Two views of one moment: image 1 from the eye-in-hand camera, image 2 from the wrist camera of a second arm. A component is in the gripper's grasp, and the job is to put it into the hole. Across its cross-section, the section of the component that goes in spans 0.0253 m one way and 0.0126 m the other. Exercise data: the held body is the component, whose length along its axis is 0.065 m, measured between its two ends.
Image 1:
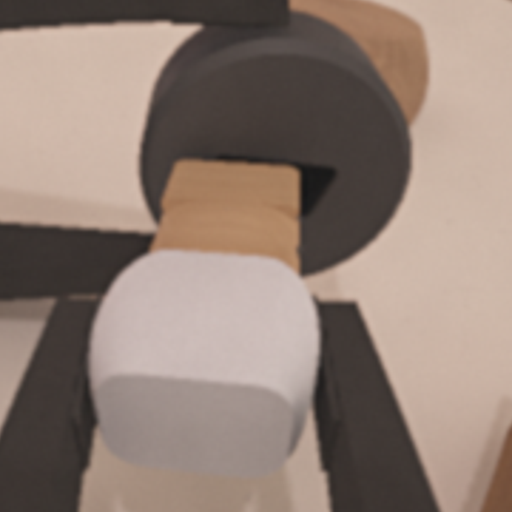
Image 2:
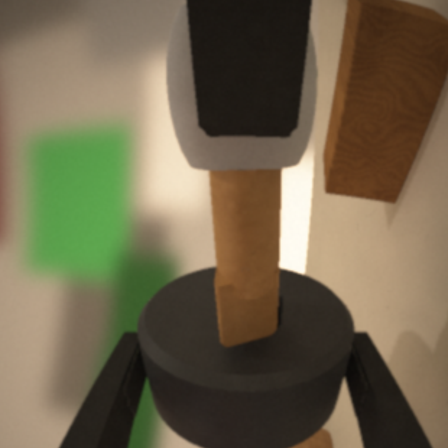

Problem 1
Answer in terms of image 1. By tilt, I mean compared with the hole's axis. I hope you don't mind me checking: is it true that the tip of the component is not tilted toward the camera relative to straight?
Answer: Yes

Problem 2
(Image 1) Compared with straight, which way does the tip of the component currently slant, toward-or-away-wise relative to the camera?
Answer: Away from the camera

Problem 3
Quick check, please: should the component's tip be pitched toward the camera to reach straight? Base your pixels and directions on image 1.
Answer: Yes

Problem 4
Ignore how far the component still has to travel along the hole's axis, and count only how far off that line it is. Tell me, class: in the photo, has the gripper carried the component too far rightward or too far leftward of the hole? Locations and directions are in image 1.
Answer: It has carried it too far leftward.

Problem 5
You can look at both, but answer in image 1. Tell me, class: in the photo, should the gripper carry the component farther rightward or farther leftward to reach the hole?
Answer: It should carry it farther rightward.

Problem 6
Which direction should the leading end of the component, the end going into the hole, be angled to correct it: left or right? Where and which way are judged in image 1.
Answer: left

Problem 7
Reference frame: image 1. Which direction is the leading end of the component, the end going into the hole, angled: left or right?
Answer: right

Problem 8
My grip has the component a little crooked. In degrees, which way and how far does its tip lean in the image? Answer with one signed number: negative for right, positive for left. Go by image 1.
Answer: -6°

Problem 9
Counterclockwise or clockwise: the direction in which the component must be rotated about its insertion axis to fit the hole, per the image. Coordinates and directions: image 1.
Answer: clockwise

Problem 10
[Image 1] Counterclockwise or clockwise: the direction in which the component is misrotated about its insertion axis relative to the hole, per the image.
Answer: counterclockwise

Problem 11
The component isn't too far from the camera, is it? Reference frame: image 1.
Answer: No, it isn't.
